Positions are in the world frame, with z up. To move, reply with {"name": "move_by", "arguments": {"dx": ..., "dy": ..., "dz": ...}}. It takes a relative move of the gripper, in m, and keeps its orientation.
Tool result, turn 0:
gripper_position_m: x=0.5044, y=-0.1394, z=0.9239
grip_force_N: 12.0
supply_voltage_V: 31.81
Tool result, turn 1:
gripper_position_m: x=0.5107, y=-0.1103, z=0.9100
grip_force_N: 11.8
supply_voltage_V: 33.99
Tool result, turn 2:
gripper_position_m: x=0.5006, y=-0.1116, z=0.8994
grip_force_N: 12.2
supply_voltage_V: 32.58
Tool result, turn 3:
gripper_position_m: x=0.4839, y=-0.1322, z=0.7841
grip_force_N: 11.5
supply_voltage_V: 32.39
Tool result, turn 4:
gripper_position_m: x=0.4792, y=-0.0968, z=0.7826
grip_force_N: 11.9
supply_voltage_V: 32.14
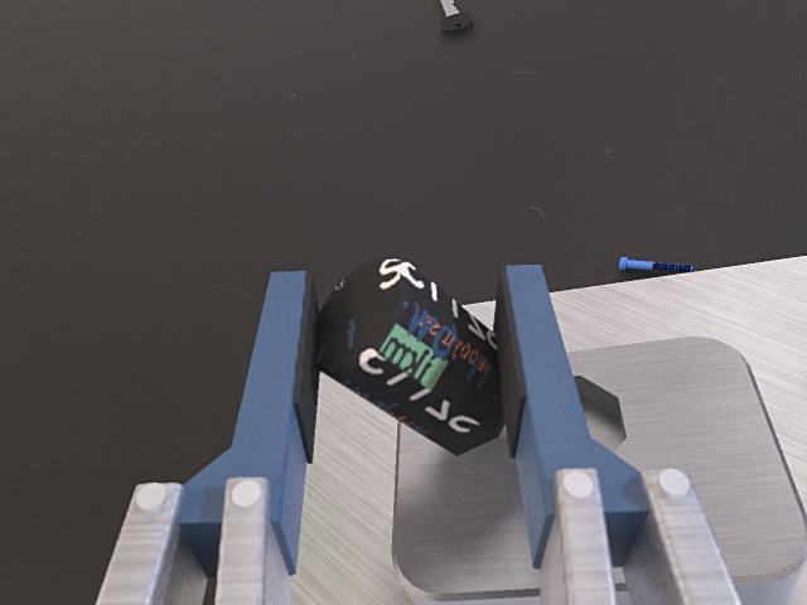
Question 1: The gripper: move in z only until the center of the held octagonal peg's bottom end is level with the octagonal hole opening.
{"name": "move_by", "arguments": {"dx": 0.0000, "dy": 0.0000, "dz": -0.0159}}
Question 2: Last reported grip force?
11.9 N
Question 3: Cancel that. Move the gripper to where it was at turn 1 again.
{"name": "move_by", "arguments": {"dx": 0.0315, "dy": -0.0135, "dz": 0.1274}}
